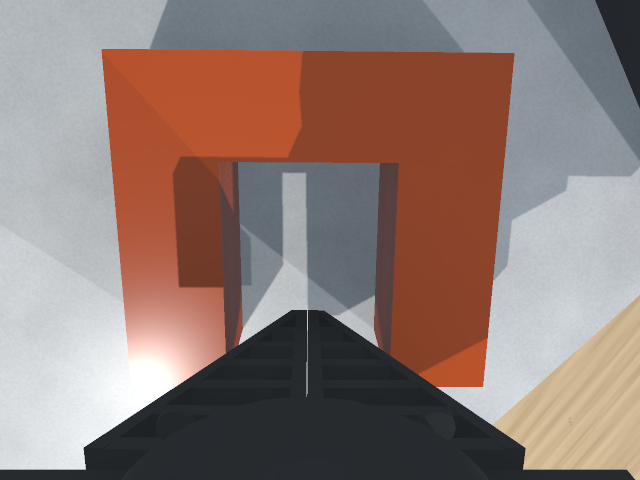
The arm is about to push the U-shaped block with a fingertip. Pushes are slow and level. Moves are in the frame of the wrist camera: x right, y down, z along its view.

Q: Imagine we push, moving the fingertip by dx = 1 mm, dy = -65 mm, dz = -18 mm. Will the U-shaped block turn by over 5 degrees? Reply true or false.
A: false

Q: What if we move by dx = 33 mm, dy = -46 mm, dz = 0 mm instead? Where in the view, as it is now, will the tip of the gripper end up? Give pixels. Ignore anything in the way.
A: (429, 165)

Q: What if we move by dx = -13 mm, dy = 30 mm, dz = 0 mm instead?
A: (261, 441)

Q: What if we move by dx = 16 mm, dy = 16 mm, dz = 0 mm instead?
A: (365, 391)

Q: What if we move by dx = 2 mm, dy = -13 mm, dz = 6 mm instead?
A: (316, 284)
